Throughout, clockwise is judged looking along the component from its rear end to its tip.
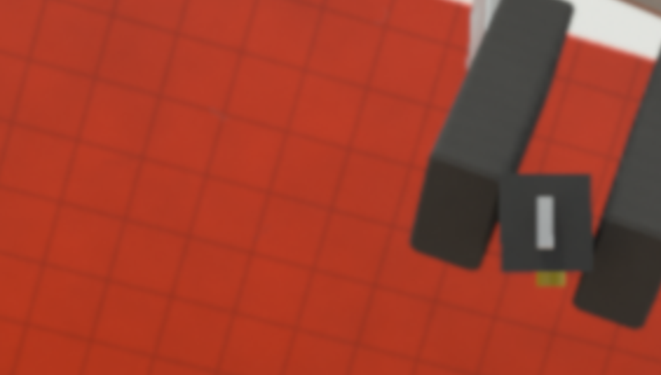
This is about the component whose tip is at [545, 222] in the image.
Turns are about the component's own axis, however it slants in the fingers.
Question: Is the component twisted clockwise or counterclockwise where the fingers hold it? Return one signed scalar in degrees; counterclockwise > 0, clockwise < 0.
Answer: -20.4
